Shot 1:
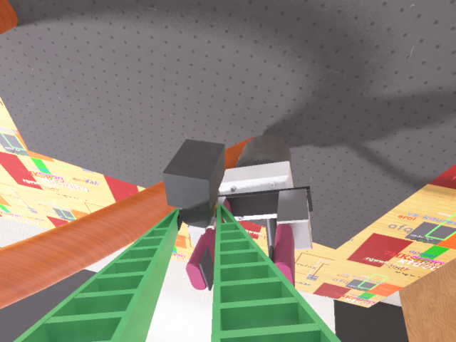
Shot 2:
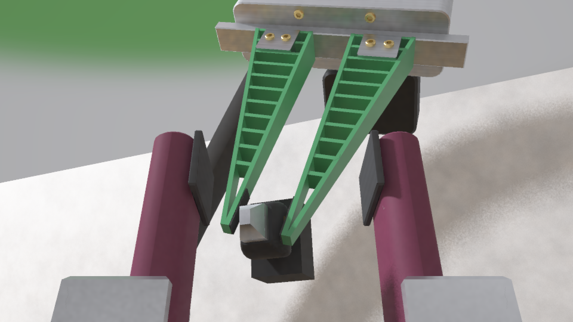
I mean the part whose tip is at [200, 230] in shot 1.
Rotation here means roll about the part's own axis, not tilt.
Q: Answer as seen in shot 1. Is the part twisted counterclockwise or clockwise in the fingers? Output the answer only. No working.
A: Clockwise
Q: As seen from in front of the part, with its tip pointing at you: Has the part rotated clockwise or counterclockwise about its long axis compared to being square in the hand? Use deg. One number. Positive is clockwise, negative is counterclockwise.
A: -16
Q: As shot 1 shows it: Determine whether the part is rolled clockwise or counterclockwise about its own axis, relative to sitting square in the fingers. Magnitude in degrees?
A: 16 degrees clockwise
